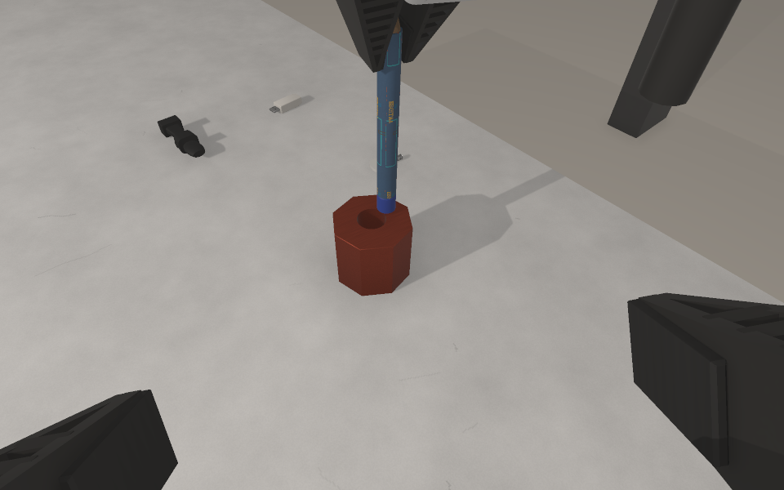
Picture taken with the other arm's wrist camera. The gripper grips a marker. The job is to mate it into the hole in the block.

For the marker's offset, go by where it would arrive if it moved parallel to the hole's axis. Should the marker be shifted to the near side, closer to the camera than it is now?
Yes
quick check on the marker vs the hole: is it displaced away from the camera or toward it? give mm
away from the camera, 8 mm
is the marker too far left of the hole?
no
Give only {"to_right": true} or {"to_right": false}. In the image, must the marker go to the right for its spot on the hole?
{"to_right": false}
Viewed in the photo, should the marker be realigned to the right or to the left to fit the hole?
Left
